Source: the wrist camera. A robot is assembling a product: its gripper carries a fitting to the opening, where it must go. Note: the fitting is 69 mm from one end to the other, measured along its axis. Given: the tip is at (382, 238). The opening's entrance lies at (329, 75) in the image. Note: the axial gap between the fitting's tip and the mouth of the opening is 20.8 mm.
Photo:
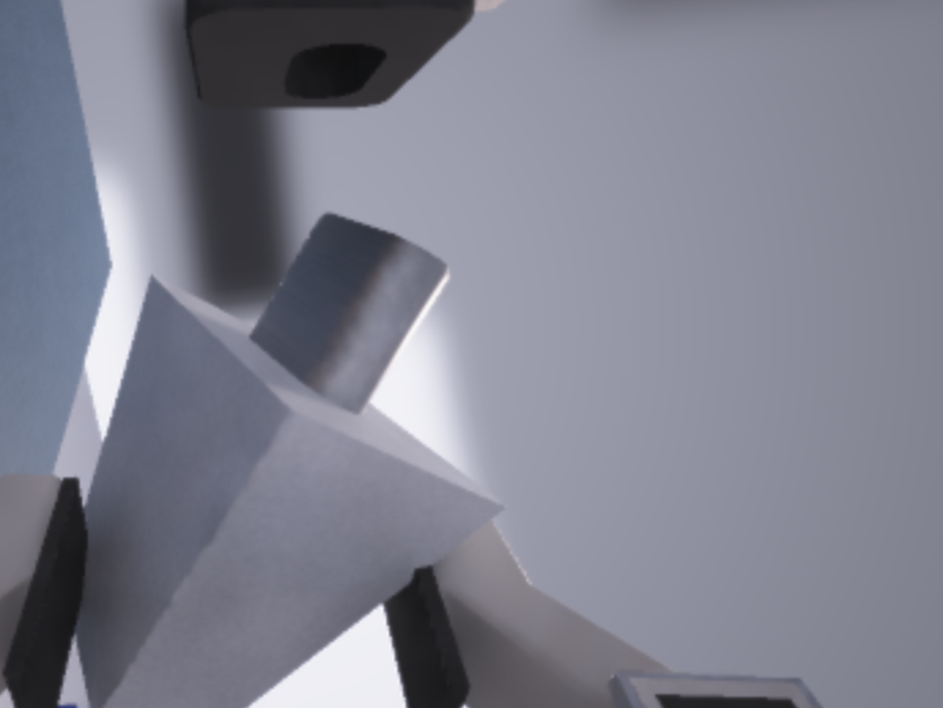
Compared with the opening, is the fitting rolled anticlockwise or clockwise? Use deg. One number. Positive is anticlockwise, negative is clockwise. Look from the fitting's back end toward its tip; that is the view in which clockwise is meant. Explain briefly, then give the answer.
Across its tip, its midline runs from (356, 221) to (406, 255)
Matched to the opening, that would run from (350, 220) to (414, 257)
So it's rolled about 26° clockwise
Answer: -26

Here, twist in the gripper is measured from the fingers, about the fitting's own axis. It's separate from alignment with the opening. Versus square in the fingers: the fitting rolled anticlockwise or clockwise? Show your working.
Across its tip, its midline runs from (356, 221) to (406, 255)
Square in the fingers, that would run from (350, 220) to (414, 257)
So it's rolled about 26° clockwise
Answer: Clockwise

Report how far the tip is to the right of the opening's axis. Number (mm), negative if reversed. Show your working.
Tip at (382, 238), opening at (329, 75)
Gap along the axis ≈ 20.8 mm
Pushed straight in, it lands at (388, 74)
Its miss has a component of 59.1 px to the right
Scale that way ≈ 8.03 px/mm
Offset = 59.1 / 8.03 = 7.4 mm
Answer: 7.4

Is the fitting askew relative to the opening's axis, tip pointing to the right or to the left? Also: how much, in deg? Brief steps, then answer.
Tip at (382, 238)
50 mm back along its center line: (195, 547)
If it were straight, that would be at (369, 597)
The difference has a component of 173.5 px to the left
At about 7.14 px/mm, that's 173.5 / 7.14 = 24.3 mm
Its back end leans asin(24.3 / 50) = 29° that way, so its tip points to the right
Answer: Right, 29°

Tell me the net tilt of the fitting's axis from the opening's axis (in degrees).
30°
